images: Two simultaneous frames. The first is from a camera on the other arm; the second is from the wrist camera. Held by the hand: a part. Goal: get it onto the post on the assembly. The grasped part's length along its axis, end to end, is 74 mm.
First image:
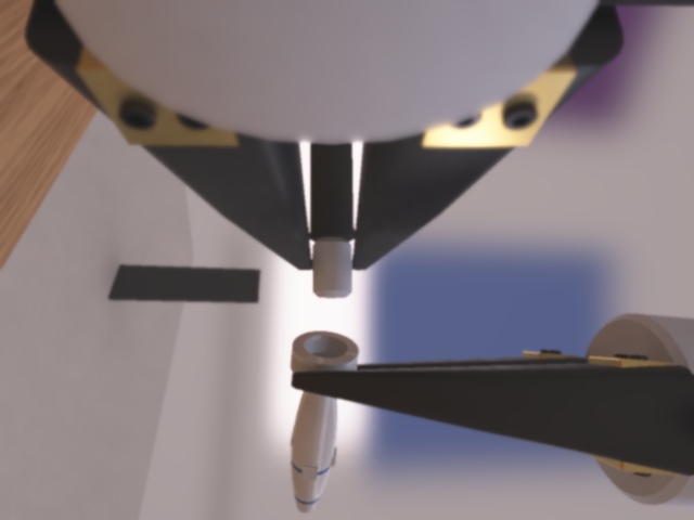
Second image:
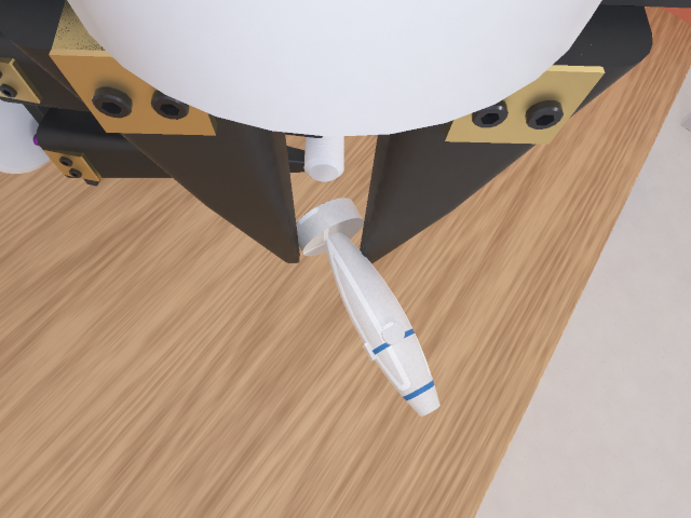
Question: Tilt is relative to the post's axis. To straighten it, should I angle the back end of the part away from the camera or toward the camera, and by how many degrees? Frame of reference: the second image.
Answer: Toward the camera, 7.5 degrees
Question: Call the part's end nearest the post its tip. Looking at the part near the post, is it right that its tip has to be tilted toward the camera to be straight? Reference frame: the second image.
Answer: No
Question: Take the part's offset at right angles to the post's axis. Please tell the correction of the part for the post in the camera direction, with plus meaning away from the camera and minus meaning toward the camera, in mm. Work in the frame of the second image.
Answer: -2.5 mm
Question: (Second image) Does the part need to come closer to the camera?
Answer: Yes.
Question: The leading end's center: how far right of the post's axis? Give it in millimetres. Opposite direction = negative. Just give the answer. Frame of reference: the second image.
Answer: -0.1
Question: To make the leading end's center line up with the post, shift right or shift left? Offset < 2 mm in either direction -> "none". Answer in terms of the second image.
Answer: none
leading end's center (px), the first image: [325, 346]
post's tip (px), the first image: [332, 297]
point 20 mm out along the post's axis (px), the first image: [332, 353]
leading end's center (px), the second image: [322, 217]
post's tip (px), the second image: [323, 173]
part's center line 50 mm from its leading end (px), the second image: [392, 342]
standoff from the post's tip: 17.4 mm
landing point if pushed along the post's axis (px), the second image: [323, 177]
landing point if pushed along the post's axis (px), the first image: [325, 297]
